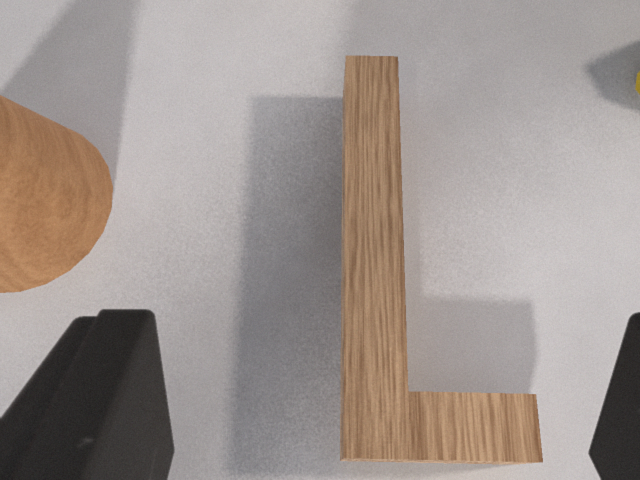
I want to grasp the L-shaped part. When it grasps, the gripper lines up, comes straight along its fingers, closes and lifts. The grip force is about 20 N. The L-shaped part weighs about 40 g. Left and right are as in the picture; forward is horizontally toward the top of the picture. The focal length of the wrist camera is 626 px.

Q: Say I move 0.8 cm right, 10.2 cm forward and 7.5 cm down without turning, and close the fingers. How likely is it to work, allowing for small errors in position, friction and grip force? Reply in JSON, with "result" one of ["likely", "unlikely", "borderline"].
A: {"result": "likely"}

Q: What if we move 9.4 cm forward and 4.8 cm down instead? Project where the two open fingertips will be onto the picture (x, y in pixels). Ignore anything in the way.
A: (237, 52) and (470, 54)

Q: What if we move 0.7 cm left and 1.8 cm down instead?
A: (148, 400) and (518, 402)

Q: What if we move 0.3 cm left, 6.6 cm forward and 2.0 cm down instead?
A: (200, 77) and (497, 79)
